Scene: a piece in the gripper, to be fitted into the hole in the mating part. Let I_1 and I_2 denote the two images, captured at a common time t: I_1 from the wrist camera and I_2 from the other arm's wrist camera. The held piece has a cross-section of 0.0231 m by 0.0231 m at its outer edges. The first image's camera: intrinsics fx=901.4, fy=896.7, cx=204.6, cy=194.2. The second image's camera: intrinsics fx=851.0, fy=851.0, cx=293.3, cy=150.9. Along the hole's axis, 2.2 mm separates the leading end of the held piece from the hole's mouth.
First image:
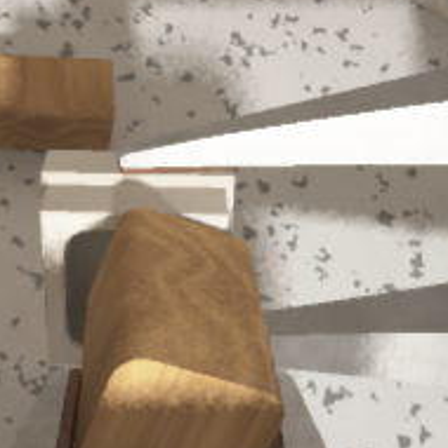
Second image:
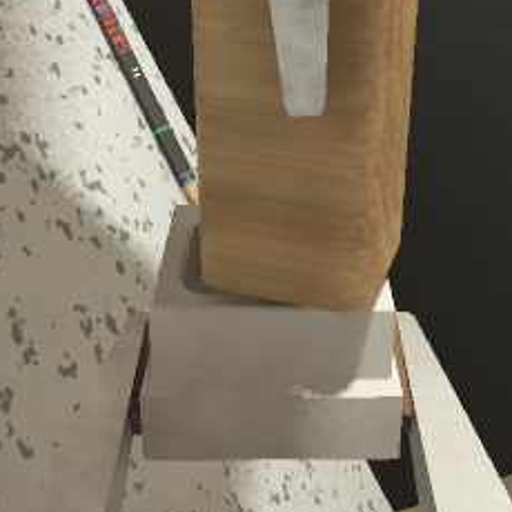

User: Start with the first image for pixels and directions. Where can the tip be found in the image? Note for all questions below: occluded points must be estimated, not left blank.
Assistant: [168, 279]
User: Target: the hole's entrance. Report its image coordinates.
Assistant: [134, 293]
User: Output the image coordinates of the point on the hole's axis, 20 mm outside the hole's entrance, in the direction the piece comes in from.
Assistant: [128, 364]
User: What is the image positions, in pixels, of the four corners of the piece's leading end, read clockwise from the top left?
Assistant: [125, 201], [257, 242], [206, 350], [81, 314]
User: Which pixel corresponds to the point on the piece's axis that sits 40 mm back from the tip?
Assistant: [177, 442]
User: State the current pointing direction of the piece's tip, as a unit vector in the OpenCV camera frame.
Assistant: [-0.06, -0.44, 0.89]
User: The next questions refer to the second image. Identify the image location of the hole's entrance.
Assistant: [272, 249]
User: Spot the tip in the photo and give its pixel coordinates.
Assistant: [304, 255]
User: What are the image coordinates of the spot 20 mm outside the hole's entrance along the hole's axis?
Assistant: [273, 116]
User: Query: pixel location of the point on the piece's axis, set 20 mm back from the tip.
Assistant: [307, 117]
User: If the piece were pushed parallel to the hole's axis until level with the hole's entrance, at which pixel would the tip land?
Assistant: [304, 269]
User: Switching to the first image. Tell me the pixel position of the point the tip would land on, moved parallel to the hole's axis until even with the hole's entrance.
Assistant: [168, 272]
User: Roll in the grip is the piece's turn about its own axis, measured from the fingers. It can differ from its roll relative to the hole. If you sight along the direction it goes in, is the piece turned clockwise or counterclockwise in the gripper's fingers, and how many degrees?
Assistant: Clockwise, 20 degrees
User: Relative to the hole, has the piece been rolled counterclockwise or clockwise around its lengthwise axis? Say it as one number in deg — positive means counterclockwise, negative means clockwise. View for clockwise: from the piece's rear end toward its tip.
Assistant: -20
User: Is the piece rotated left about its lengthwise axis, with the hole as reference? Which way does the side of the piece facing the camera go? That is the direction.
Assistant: no
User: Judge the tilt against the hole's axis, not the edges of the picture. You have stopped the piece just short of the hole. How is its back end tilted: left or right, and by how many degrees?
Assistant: Right, 2°
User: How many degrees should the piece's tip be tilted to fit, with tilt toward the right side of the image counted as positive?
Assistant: 2°
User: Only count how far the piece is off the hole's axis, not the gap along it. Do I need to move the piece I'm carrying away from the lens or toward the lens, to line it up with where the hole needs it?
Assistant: I need to move it away from the lens.
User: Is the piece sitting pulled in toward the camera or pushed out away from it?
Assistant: Pulled in toward the camera, 4.6 mm.
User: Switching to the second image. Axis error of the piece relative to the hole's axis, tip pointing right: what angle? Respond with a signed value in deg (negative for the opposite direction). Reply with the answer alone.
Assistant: 0
